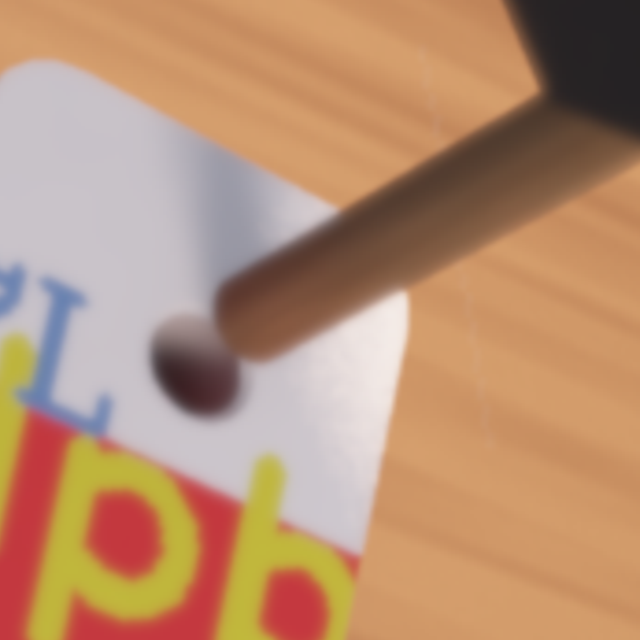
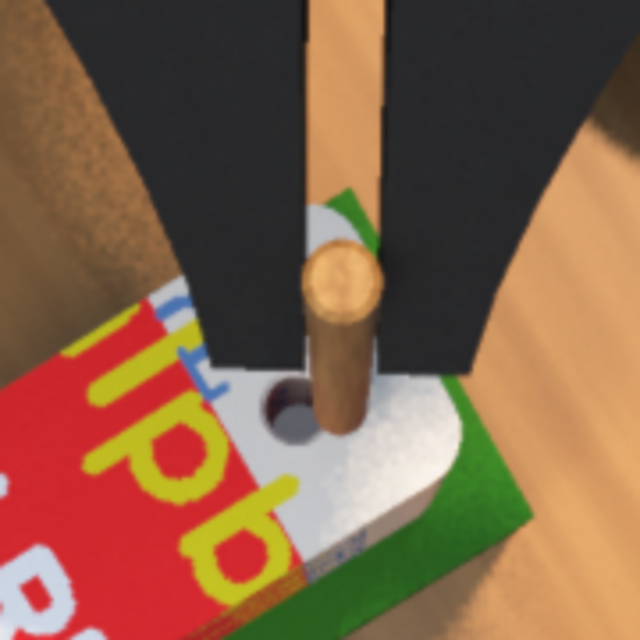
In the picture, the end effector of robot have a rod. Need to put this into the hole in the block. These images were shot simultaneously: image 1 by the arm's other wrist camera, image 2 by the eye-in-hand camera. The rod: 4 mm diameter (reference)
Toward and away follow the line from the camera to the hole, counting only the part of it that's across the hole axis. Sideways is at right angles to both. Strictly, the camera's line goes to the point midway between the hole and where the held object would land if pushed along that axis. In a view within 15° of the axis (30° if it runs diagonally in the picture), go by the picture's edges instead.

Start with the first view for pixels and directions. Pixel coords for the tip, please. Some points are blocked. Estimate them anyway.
[246, 321]
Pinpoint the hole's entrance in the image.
[200, 362]
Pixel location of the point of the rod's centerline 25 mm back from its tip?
[564, 141]
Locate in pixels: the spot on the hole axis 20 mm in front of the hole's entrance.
[444, 225]
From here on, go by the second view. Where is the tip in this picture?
[340, 408]
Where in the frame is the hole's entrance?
[296, 407]
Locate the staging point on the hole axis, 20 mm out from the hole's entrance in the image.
[290, 367]
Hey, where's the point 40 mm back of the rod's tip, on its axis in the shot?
[341, 313]
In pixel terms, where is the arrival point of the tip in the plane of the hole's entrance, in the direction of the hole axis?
[340, 408]
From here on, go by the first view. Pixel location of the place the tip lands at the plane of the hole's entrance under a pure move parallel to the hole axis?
[245, 322]
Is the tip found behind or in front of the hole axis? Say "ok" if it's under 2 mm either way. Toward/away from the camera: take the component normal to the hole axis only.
behind
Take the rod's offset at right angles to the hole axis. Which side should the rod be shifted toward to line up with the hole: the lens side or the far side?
the lens side
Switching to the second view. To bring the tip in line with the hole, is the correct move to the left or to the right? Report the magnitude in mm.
left, 3 mm
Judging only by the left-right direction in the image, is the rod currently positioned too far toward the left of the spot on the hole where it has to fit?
No
